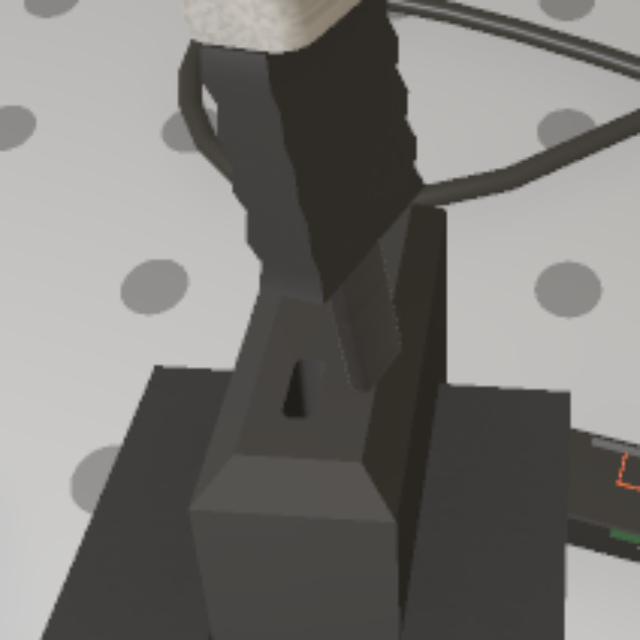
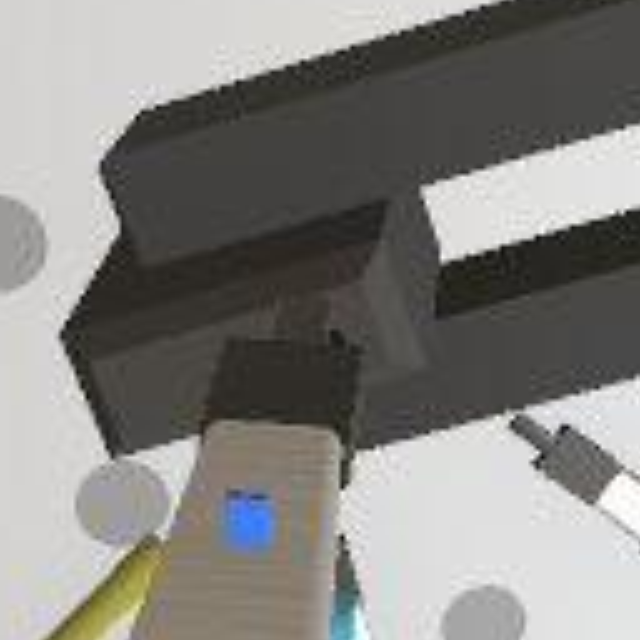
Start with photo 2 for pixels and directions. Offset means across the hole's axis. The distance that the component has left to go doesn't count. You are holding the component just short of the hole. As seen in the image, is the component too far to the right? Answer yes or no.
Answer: No
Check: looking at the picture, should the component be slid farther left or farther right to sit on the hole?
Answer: Farther right
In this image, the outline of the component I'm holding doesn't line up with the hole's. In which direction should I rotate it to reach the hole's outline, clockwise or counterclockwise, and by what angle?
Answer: Counterclockwise, 21.3°.
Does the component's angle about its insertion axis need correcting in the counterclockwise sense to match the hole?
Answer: Yes.
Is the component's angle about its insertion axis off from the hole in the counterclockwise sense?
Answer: No.
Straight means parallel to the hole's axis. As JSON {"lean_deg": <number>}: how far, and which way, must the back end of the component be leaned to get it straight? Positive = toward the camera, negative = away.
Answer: {"lean_deg": 8.8}
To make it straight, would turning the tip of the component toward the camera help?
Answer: No
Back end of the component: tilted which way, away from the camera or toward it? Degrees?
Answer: Away from the camera, 8.8°
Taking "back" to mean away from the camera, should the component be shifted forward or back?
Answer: back
